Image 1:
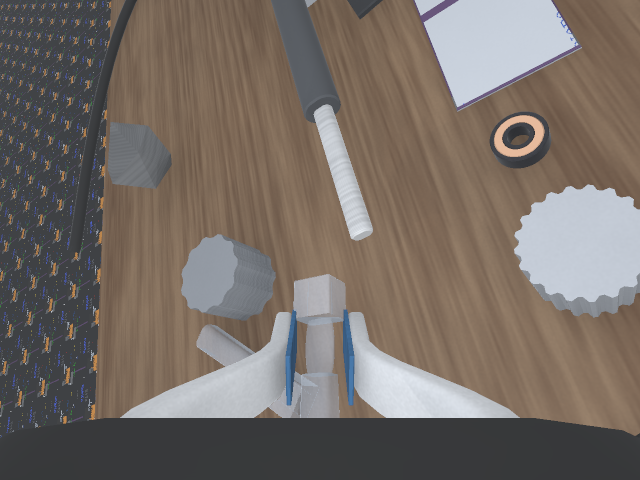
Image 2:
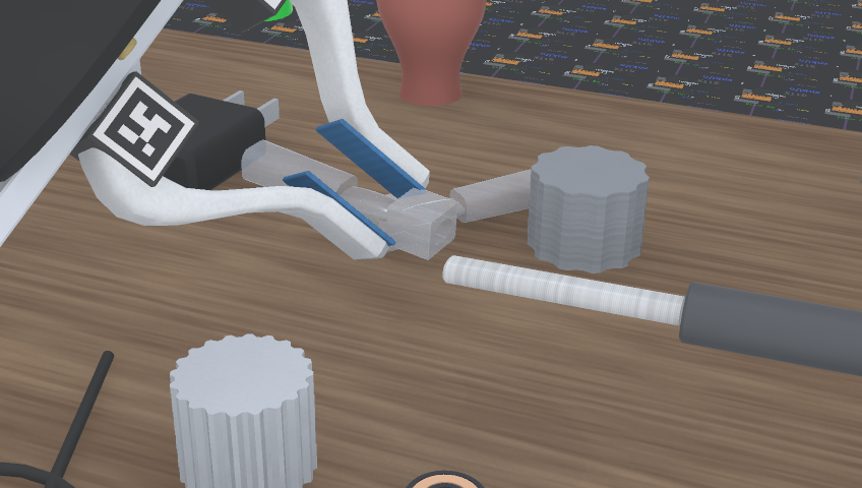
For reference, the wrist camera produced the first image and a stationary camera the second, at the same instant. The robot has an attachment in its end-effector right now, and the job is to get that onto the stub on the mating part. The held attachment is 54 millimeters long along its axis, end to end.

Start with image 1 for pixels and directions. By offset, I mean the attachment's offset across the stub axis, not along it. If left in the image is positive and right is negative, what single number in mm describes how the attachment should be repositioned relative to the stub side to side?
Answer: -16 mm
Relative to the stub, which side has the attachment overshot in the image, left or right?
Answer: Left
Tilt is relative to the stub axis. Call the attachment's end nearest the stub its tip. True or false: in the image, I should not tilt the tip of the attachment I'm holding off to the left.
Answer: False
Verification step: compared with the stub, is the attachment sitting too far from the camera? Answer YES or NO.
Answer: YES
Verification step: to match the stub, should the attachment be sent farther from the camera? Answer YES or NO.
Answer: NO
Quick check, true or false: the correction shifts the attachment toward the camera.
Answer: True
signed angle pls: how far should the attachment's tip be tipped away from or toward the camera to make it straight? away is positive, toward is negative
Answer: +2°
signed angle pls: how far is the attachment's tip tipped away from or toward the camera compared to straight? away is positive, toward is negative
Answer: -2°
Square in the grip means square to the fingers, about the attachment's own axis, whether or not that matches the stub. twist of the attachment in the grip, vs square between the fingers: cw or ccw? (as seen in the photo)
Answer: ccw
